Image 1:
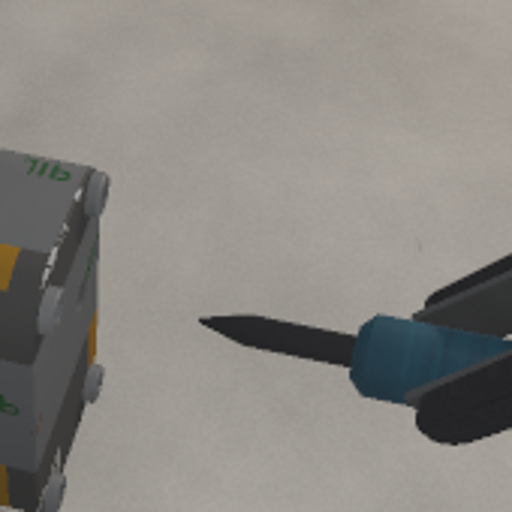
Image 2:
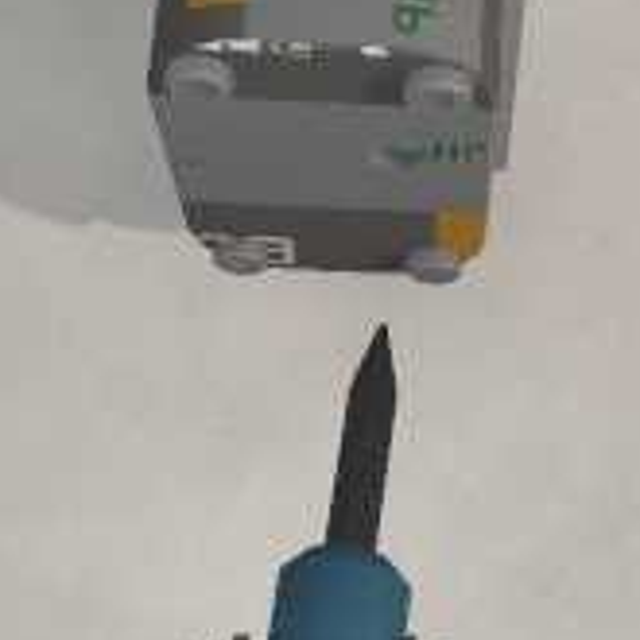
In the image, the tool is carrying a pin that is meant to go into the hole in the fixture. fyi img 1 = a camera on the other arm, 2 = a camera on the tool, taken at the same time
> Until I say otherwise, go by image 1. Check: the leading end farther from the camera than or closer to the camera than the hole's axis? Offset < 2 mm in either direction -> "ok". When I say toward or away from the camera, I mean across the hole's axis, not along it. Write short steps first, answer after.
Image 1: leading end at (199, 320), hole at (81, 295)
Image 2: leading end at (383, 324), hole at (392, 158)
Let g be the gap along the axis, d the offset away from image 1's camera, and s the offset downward in image 1
s ≈ 0.0 mm
In image 1 it looks 16.8 mm out along the axis: 0.98 g + 0.17 d = 16.8
In image 2 it looks 0.1 mm across the axis (right is positive): 0.67 d - 0.74 s = 0.1
Solving: g = 17.1 mm, d = 0.1 mm
Answer: ok
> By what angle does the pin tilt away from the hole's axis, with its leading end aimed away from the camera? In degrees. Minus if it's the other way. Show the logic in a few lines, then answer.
If it were straight, the pin would be seen about 85° from end-on
It's seen about 78° from end-on
Its back end leans 85 - 78 = 7° closer to the camera, so its leading end points farther from the camera
Answer: 7
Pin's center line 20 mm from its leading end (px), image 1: (339, 349)
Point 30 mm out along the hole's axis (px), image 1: (290, 339)
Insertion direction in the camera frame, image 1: [-0.96, -0.19, 0.18]
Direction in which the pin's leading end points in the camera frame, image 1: [-0.94, -0.17, 0.30]
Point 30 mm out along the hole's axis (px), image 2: (374, 461)
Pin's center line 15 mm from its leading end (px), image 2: (360, 477)
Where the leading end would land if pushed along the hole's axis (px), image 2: (393, 158)
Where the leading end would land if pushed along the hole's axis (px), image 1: (81, 294)
